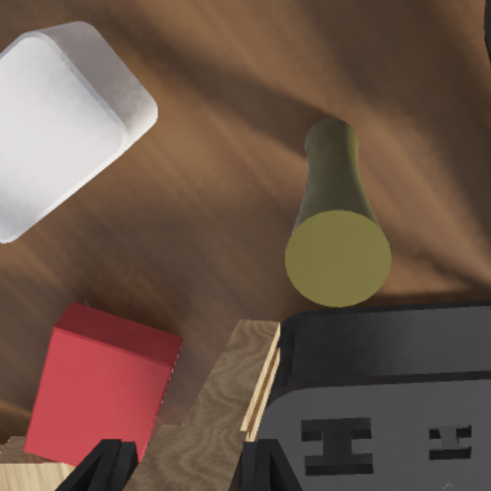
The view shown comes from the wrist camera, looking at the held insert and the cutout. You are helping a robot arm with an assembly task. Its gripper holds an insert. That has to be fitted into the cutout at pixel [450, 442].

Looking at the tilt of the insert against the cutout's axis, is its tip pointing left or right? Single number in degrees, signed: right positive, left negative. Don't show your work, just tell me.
3
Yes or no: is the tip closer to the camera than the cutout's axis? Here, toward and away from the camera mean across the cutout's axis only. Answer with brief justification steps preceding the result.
Tip at [259, 339], cutout at [450, 442]
Gap along the axis ≈ 1.2 mm
Pushed straight in, it lands at [260, 337]
Its miss has a component of 117.0 px closer to the camera
Scale that way ≈ 3.77 px/mm
Offset = 117.0 / 3.77 = 31.0 mm
So: yes
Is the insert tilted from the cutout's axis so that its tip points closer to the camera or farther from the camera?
farther
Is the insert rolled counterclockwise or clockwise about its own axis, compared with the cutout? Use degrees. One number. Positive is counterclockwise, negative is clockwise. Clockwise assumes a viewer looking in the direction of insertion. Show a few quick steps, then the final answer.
Across its tip, its midline runs from [239, 338] to [279, 341]
Matched to the cutout, that would run from [239, 340] to [279, 339]
So it's rolled about 6° clockwise
So: -6
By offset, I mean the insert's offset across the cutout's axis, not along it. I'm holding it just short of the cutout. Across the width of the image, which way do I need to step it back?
To the right.
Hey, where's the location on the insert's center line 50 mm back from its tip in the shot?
[206, 465]
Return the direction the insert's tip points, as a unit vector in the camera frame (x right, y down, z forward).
[0.12, -0.20, 0.97]
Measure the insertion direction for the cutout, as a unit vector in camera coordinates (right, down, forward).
[0.06, -0.37, 0.93]
